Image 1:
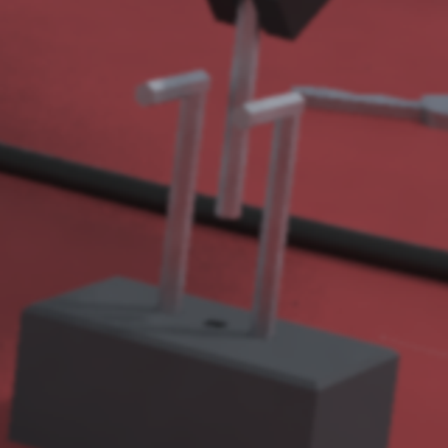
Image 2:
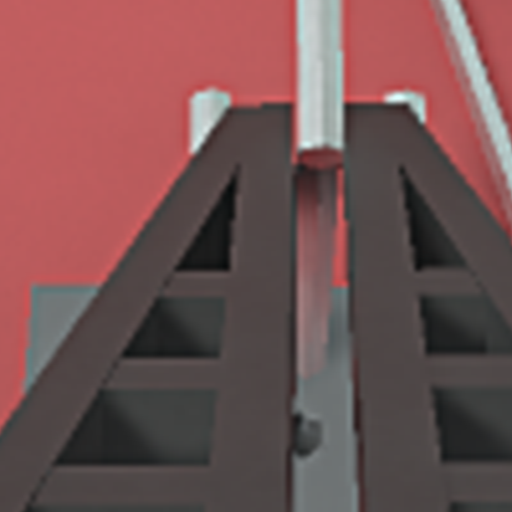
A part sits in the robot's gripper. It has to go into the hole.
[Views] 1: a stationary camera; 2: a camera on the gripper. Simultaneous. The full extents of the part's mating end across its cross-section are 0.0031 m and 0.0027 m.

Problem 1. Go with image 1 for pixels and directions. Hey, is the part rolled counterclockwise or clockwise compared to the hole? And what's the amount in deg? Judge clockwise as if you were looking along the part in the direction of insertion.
Can't tell exactly from this view: somewhere between 18 degrees clockwise and 12 degrees counterclockwise. A closer look or another angle would help.

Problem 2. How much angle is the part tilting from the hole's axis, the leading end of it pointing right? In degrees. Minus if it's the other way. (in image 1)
0

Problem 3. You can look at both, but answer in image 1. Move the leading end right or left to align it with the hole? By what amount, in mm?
0.0 mm

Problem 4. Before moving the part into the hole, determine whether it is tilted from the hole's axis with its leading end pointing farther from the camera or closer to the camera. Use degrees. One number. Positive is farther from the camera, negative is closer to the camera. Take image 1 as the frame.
0

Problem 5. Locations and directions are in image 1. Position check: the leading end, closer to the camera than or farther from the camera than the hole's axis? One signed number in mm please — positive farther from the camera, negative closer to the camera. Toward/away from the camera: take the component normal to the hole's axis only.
0.0
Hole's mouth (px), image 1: (214, 323)
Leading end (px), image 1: (227, 216)
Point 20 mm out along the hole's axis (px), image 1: (232, 170)
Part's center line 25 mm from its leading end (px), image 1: (249, 22)
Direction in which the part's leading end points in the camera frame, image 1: [-0.13, 0.98, 0.16]
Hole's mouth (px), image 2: (301, 433)
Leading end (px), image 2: (305, 358)
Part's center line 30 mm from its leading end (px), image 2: (319, 160)
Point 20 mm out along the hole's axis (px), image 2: (307, 323)
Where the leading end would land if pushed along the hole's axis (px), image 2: (301, 434)
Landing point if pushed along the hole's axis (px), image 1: (214, 323)
